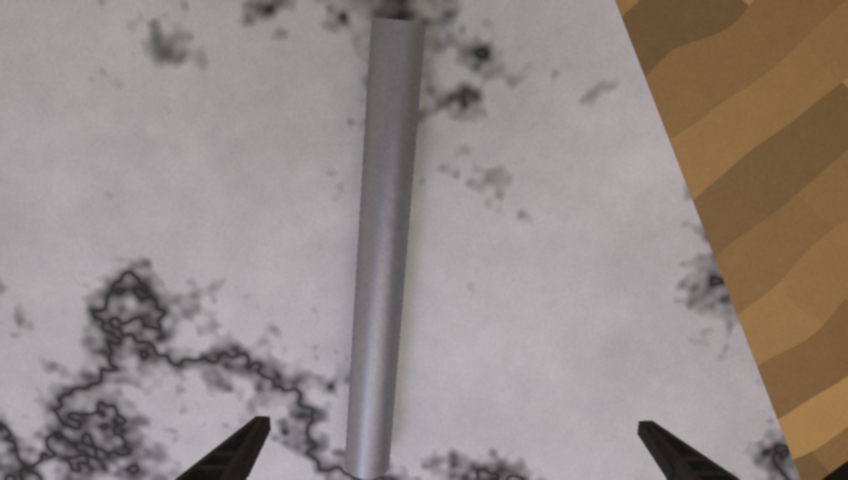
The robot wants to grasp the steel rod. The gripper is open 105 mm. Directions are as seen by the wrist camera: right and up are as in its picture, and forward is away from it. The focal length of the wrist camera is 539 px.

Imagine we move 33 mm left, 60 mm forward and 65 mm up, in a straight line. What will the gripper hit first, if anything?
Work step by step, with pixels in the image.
Path of the gripper's tip: (454, 424) to (362, 209)
Height above the table: 108 mm to 33 mm
Nothing is in the way.
Answer: Nothing
